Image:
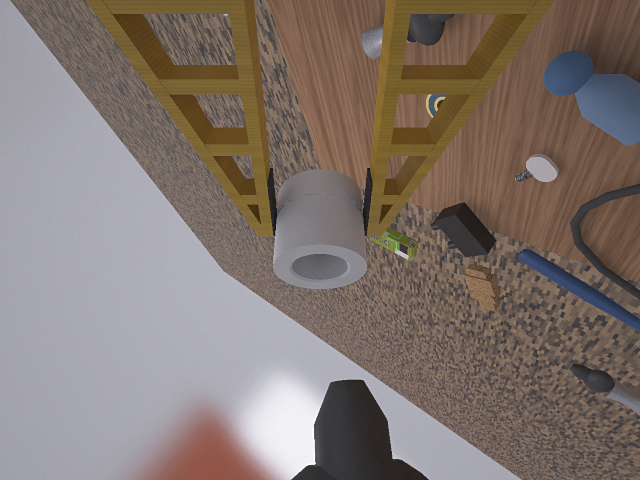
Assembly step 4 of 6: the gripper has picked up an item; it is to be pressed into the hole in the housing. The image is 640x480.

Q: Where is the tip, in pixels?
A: x=346, y=382
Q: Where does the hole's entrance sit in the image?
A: x=319, y=269
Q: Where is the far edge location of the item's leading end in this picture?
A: x=346, y=384
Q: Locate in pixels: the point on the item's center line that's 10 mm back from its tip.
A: x=351, y=438
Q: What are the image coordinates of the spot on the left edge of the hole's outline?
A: x=292, y=269
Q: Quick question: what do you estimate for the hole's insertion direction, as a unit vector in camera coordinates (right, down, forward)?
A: [0.00, -0.84, 0.54]
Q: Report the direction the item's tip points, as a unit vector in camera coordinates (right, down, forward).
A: [-0.06, -0.87, 0.48]
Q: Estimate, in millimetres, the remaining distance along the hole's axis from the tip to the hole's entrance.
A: 29 mm
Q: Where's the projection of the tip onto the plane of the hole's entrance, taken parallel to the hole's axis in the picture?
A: x=342, y=258
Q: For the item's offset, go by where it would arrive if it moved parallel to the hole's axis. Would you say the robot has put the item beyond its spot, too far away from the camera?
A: No
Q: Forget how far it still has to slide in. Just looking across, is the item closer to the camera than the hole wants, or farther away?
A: closer
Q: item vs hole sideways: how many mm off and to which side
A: 6 mm, right
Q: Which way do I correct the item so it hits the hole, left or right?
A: left
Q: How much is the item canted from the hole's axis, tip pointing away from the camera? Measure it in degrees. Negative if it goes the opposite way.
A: -4
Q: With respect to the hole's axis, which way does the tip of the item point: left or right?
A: Left
